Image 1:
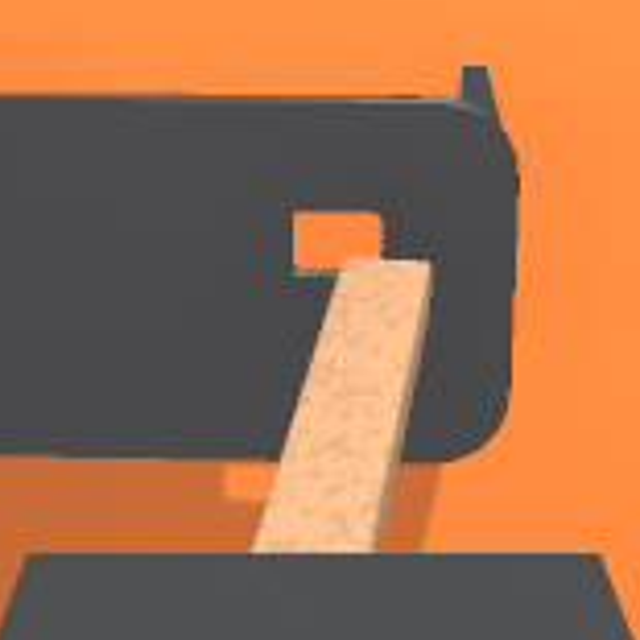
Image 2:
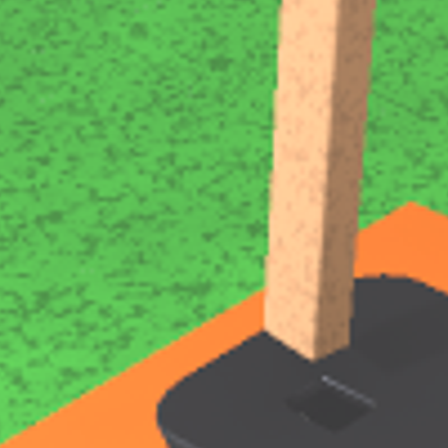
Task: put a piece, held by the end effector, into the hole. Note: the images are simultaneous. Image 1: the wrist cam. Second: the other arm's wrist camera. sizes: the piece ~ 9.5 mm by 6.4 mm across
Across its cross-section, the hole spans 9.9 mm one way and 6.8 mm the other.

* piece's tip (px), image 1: [386, 285]
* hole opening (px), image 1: [336, 243]
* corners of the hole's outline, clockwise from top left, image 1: [291, 213], [381, 214], [380, 272], [291, 271]
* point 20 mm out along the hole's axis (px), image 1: [329, 306]
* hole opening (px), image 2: [328, 404]
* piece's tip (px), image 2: [306, 335]
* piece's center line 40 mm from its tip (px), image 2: [325, 41]
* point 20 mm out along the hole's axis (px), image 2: [305, 268]
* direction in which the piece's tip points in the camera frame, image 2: [-0.11, 0.83, 0.55]
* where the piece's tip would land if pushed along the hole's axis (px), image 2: [313, 379]
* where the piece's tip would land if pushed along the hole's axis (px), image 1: [386, 265]
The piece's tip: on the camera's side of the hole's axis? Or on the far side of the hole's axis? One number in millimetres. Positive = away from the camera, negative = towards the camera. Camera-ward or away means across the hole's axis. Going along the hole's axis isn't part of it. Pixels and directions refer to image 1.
2
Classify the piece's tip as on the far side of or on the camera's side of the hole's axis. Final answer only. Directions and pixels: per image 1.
far side
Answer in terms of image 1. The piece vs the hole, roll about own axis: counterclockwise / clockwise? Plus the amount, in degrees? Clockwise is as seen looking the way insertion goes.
0.0°
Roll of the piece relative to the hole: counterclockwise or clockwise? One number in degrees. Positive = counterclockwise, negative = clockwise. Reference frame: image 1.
0.0
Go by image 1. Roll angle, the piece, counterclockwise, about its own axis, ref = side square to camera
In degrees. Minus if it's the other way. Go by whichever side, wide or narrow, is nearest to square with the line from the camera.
12.4
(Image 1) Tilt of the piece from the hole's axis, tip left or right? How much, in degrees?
right, 6.2°
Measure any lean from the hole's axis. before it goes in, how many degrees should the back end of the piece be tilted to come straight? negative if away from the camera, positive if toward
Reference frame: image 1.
+9.6°
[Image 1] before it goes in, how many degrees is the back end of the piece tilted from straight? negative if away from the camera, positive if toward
-9.6°
